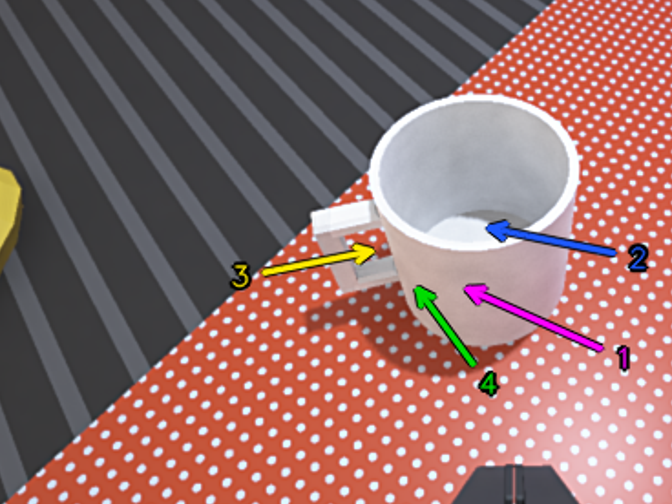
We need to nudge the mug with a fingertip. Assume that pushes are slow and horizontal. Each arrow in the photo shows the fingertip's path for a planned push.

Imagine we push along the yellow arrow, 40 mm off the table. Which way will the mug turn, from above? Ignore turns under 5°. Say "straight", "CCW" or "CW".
straight
